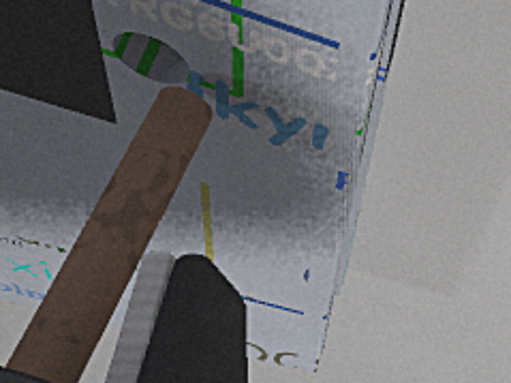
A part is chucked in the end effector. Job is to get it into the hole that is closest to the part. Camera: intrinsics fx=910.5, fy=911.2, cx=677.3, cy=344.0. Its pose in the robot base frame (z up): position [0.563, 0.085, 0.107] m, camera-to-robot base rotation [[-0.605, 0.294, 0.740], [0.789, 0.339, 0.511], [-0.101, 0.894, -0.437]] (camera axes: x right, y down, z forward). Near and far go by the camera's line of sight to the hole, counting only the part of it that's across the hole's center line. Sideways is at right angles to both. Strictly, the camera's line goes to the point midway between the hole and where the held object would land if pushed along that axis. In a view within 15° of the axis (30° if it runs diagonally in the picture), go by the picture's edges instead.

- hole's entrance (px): (151, 59)
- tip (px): (186, 105)
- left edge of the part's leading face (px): (159, 92)
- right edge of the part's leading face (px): (212, 118)
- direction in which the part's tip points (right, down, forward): [0.10, -0.85, 0.52]
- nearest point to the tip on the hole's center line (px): (140, 82)
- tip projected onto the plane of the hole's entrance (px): (196, 82)
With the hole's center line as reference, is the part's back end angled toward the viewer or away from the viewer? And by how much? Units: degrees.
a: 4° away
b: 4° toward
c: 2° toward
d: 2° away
b
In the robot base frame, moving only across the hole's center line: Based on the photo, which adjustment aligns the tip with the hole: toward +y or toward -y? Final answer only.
-y
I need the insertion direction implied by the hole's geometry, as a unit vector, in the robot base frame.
[0.00, 0.00, -1.00]
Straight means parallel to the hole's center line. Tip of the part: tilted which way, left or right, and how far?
3° to the right
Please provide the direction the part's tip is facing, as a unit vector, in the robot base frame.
[0.08, 0.06, -1.00]
